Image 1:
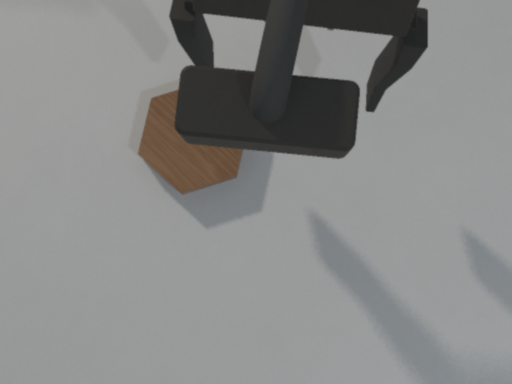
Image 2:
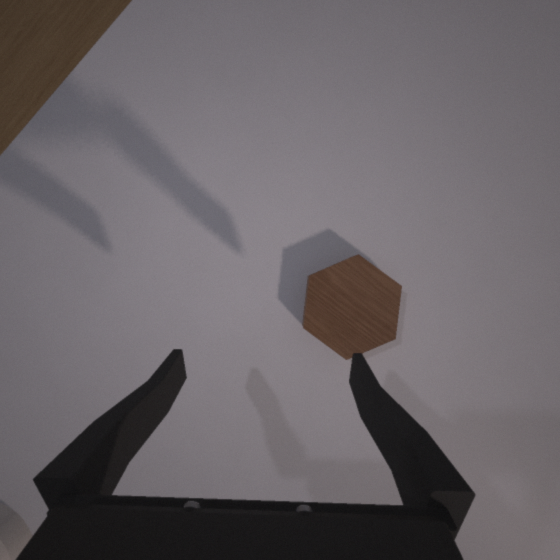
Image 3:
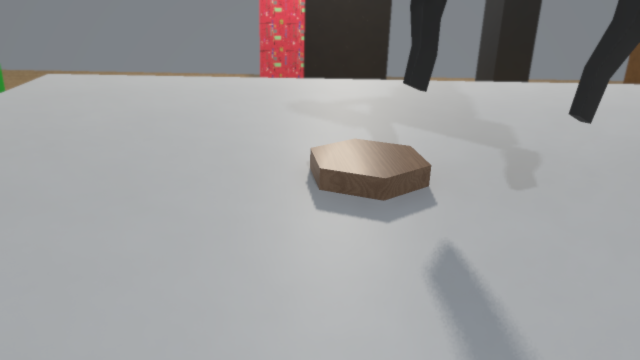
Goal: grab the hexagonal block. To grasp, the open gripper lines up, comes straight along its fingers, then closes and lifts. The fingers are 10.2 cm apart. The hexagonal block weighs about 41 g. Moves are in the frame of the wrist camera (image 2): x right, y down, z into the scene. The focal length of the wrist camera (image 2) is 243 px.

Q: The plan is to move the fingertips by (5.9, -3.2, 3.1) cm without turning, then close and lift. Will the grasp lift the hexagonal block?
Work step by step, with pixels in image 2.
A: Open fingertips: (280, 306) and (418, 309)
Their height above the table: 2.6 cm
Way in: clear.
Between the pads: nothing. They close 0.8 cm short of it.
Answer: No.

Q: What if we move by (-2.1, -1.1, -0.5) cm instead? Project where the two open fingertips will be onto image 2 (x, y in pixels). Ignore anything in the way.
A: (146, 347) and (317, 351)

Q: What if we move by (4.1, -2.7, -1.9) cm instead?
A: (246, 326) and (437, 330)

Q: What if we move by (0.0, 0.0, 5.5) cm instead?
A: (210, 341) and (331, 344)

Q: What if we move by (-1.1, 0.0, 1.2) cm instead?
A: (175, 358) and (329, 361)

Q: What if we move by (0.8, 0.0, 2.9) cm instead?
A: (211, 350) and (350, 353)

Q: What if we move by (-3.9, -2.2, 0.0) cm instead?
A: (121, 329) and (286, 332)

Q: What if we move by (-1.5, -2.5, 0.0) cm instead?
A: (160, 324) and (326, 327)

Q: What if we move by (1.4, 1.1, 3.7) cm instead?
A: (222, 361) and (355, 364)
